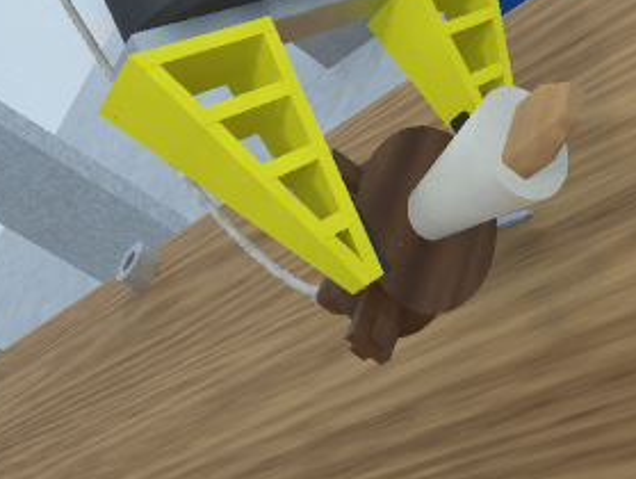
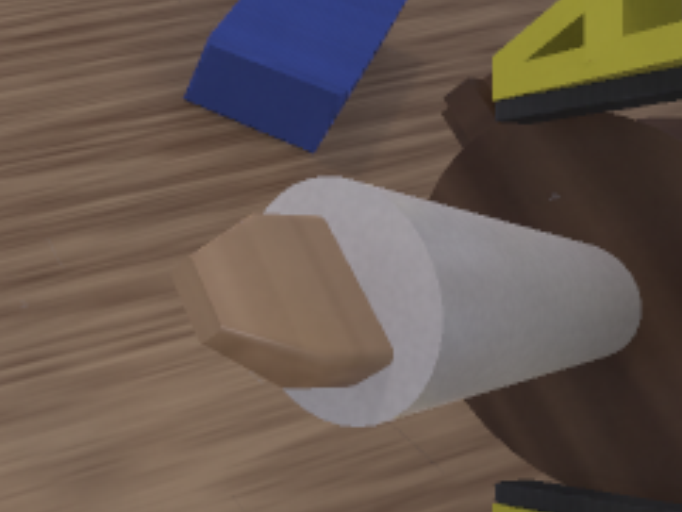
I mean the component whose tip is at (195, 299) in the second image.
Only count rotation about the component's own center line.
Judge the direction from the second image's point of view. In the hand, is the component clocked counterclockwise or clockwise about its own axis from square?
Counterclockwise
